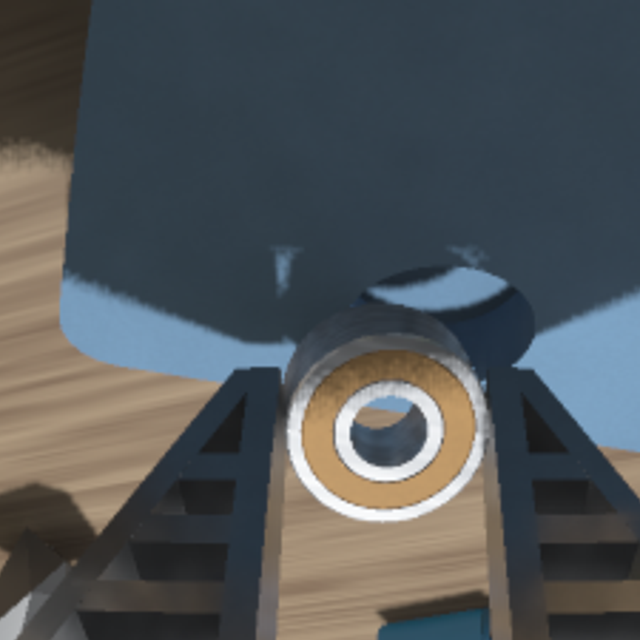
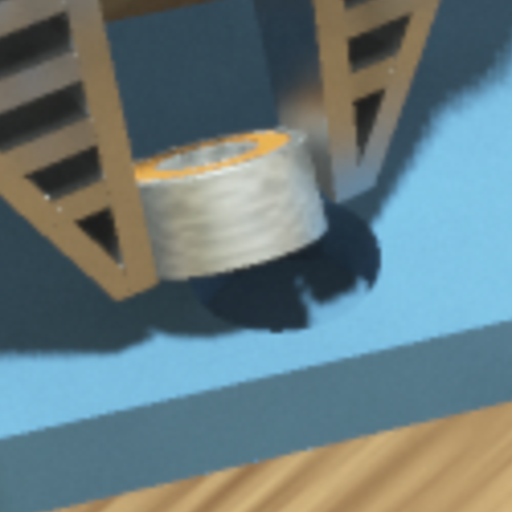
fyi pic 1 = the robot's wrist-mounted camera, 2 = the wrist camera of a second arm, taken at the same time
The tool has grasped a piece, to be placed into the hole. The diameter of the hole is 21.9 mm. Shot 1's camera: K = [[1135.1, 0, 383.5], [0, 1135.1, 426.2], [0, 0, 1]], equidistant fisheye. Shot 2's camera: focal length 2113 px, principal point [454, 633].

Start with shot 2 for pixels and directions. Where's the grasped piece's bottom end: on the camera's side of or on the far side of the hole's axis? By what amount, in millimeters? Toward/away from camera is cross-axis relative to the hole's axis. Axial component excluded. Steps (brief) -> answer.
Shot 2: leading end at [230, 247], hole at [284, 262]
Shot 1: leading end at [378, 394], hole at [439, 331]
Let g be the gap along the axis, d the offset away from shot 2's camera, and s the offset to the right in shot 2
s ≈ -5.7 mm
In shot 2 it looks 2.2 mm out along the axis: 0.72 g + 0.69 d + 0.01 s = 2.2
In shot 1 it looks 6.7 mm out along the axis: 0.77 g - 0.57 d + 0.29 s = 6.7
Solving: g = 7.5 mm, d = -4.5 mm
So: Camera's side, 4.5 mm

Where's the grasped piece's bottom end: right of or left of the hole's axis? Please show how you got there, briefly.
Leading end at [230, 247], hole at [284, 262]
Gap along the axis ≈ 7.5 mm
Pushed straight in, it lands at [238, 296]
Its miss has a component of 50.8 px left
Scale that way ≈ 8.96 px/mm
Offset = 50.8 / 8.96 = 5.7 mm
So: Left

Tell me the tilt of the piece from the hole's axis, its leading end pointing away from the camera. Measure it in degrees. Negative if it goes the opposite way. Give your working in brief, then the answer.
If it were straight, the piece would be seen about 47° from end-on
It's seen about 78° from end-on
Its tail end leans 78 - 47 = 31° away from the camera, so its leading end points towards the camera
So: -31

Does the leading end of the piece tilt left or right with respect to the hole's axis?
Right
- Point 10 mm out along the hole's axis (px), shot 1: [442, 402]
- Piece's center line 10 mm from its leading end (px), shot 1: [388, 431]
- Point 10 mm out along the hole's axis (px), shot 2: [275, 195]
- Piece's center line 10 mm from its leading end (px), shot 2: [207, 157]
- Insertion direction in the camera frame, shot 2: [0.03, 0.58, 0.81]
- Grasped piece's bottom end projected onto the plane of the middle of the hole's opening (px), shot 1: [378, 341]

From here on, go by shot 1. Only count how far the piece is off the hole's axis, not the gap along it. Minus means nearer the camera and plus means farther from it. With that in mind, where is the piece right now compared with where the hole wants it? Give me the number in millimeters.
+1.7 mm
